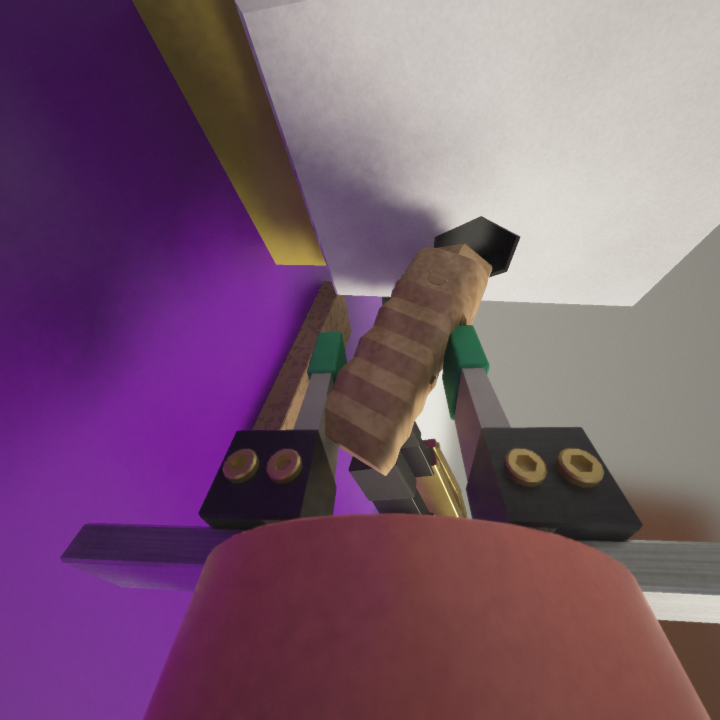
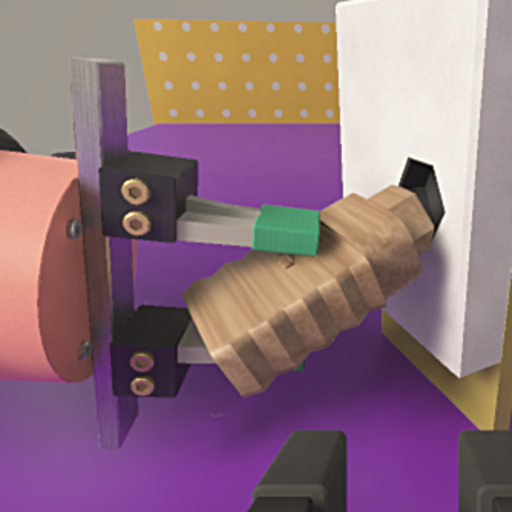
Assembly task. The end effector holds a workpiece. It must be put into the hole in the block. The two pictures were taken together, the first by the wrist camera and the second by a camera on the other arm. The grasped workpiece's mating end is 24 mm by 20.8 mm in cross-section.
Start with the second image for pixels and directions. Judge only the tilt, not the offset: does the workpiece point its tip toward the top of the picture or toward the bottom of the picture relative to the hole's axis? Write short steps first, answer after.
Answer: Tip at (412, 215)
50 mm back along its center line: (278, 300)
If it were straight, that would be at (257, 243)
The difference has a component of 61.4 px toward the bottom of the picture
At about 3.54 px/mm, that's 61.4 / 3.54 = 17.3 mm
Its rear end leans asin(17.3 / 50) = 20° that way, so its tip points toward the top of the picture
So: Up

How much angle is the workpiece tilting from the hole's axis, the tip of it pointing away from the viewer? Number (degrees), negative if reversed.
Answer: -6

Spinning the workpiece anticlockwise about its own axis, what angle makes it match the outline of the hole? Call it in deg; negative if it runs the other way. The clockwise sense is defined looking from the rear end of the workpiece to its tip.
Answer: 2

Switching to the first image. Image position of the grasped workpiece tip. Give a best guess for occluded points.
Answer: (459, 269)

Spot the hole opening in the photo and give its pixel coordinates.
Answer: (472, 255)

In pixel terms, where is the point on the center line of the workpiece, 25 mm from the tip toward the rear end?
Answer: (427, 324)

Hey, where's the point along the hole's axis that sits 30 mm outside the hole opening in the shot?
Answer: (471, 328)

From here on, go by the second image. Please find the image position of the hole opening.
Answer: (419, 200)

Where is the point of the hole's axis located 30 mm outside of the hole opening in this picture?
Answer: (334, 214)

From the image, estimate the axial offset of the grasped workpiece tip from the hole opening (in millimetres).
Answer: 3.9 mm

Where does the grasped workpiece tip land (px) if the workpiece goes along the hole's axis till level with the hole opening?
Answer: (423, 213)

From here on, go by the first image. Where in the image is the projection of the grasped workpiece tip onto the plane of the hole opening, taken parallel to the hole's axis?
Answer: (459, 260)

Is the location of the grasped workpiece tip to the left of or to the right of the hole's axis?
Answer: Left

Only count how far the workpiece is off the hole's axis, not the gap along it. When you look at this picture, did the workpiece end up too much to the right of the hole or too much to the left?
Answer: left
